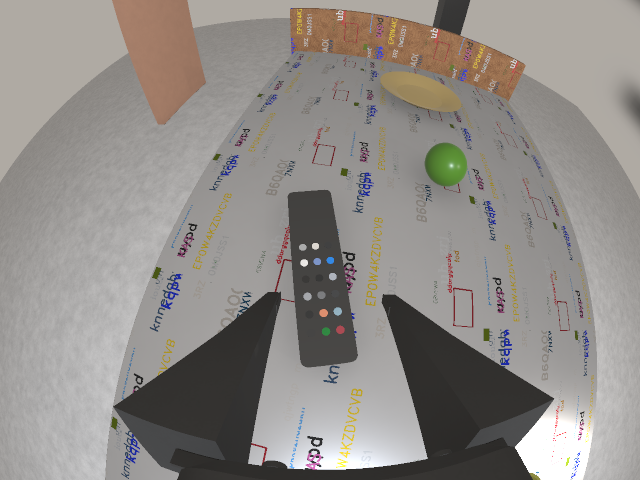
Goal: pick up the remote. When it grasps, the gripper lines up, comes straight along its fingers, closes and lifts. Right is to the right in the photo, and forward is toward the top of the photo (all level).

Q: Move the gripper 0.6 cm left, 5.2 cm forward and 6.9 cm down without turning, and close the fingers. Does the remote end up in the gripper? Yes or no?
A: Yes

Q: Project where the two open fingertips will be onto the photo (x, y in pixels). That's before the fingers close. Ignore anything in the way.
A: [286, 263] and [352, 265]

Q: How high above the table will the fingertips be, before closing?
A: 1.4 cm
